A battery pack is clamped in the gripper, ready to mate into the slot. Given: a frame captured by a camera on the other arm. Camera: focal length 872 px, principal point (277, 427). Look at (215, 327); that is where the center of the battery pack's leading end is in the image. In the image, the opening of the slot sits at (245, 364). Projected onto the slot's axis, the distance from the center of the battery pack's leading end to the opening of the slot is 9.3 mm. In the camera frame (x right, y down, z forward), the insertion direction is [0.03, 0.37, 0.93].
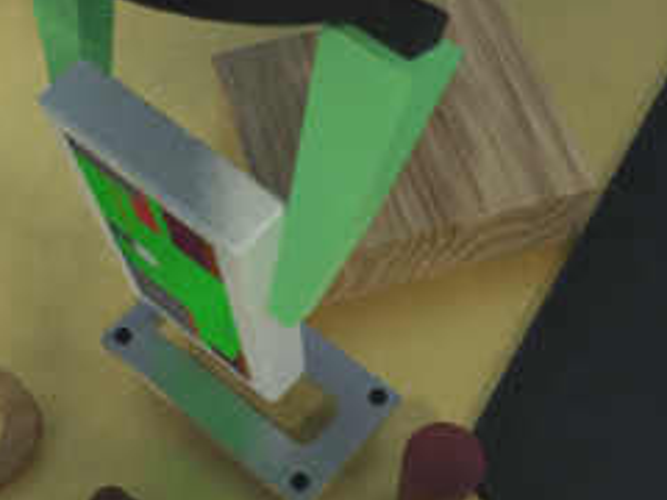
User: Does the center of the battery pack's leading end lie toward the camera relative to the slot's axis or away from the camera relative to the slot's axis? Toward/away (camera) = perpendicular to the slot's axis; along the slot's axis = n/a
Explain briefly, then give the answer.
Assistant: Bottom at (215, 327), slot at (245, 364)
Gap along the axis ≈ 9.3 mm
Pushed straight in, it lands at (218, 341)
Its miss has a component of 27.2 px away from the camera
Scale that way ≈ 2.8 px/mm
Offset = 27.2 / 2.8 = 9.7 mm
So: Away
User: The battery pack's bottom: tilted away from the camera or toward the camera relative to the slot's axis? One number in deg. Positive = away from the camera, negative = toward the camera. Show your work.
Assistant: If it were straight, the battery pack would be seen about 29° from end-on
It's seen about 27° from end-on
Its rear end leans 29 - 27 = 2° toward the camera, so its bottom points away from the camera
So: 2
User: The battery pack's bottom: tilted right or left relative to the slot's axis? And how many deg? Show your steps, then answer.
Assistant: Bottom at (215, 327)
50 mm back along its center line: (187, 243)
If it were straight, that would be at (197, 233)
The difference has a component of 11.1 px left
At about 3.9 px/mm, that's 11.1 / 3.9 = 2.8 mm
Its rear end leans asin(2.8 / 50) = 3° that way, so its bottom points right
So: Right, 3°
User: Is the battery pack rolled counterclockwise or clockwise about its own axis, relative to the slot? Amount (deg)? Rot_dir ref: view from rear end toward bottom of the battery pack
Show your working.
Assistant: Across its bottom, its midline runs from (201, 342) to (230, 312)
Matched to the slot, that would run from (201, 342) to (230, 312)
So it's rolled about 0°
So: 0°
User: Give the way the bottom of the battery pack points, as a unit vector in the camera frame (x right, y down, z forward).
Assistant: [0.08, 0.32, 0.95]
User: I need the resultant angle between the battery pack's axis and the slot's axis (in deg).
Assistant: 4°
